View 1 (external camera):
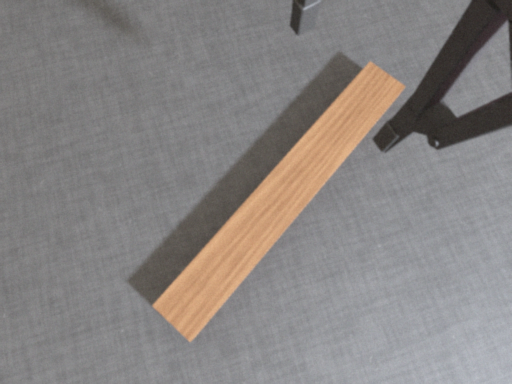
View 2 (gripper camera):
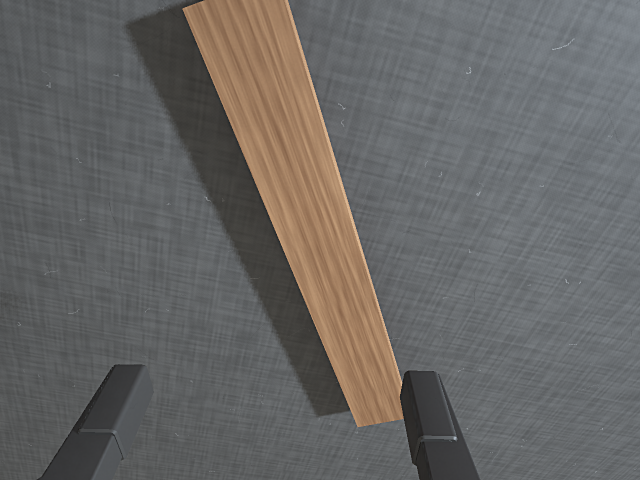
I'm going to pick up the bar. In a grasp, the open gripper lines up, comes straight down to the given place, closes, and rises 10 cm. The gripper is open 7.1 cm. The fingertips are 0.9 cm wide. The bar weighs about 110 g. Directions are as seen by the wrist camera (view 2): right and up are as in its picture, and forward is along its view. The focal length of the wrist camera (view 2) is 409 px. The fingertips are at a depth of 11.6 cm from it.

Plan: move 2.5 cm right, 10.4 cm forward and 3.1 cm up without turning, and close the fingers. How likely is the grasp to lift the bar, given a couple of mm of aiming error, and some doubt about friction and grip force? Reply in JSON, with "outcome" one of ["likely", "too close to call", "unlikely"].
{"outcome": "likely"}

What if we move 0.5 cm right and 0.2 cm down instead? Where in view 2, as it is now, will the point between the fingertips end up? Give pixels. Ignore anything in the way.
[296, 388]

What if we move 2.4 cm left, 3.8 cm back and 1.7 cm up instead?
[132, 362]
